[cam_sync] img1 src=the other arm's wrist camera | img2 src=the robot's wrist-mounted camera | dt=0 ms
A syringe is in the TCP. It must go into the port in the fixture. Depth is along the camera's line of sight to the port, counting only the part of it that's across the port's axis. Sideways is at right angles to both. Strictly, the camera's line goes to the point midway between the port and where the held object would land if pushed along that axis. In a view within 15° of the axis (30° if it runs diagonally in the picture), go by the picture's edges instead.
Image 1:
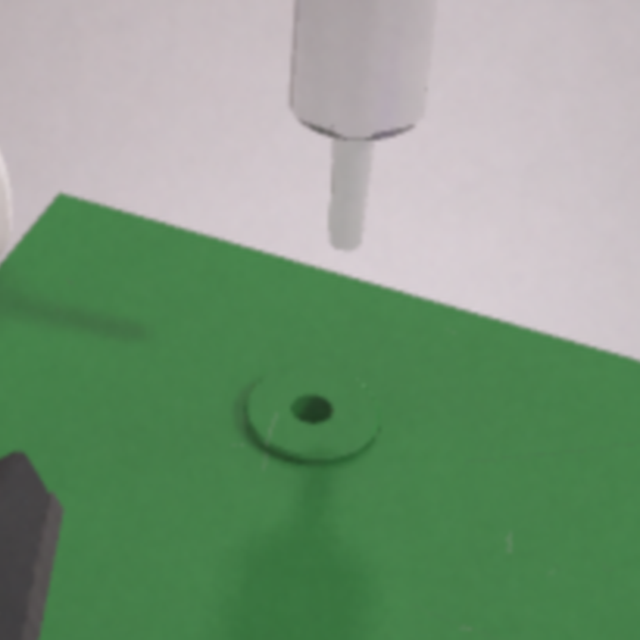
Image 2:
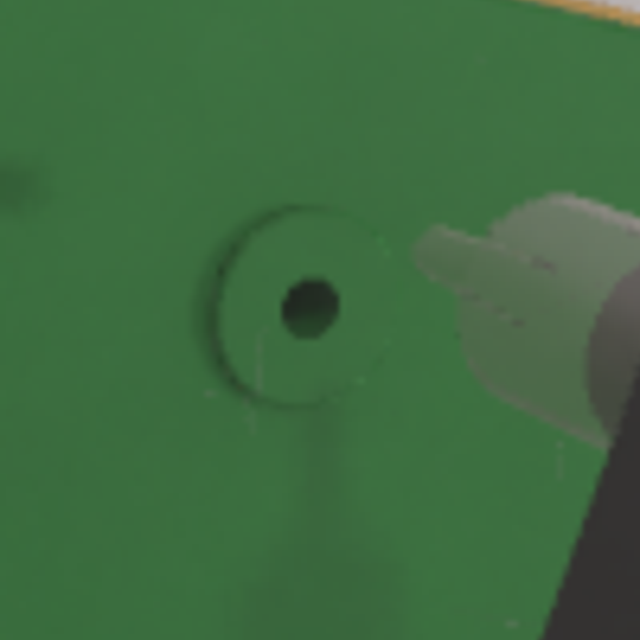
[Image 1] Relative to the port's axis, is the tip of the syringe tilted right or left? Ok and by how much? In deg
0.8 deg right
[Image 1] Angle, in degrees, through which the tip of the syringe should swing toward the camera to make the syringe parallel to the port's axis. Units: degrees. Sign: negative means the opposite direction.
-1.5
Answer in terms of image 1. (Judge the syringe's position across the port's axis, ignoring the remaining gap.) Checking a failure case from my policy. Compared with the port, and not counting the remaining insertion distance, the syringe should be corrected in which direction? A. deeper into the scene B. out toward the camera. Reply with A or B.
B
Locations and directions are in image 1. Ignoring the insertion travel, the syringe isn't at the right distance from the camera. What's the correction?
Bring it closer to the camera.
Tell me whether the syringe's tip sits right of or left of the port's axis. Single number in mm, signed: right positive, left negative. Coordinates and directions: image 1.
2
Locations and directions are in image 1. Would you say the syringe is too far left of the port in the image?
No
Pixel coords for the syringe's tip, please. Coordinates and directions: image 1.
[345, 241]
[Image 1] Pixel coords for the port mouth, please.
[312, 409]
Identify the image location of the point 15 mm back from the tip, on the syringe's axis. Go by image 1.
[354, 128]
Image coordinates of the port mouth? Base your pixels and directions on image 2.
[310, 308]
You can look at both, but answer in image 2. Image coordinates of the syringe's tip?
[436, 252]
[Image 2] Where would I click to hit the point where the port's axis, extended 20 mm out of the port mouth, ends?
[423, 370]
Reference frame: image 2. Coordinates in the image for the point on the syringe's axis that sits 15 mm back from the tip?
[531, 293]
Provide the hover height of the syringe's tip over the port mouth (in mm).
19
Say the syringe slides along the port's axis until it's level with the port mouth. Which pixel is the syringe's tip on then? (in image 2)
[329, 202]
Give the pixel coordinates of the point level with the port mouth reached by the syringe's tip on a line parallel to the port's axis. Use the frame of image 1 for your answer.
[332, 364]
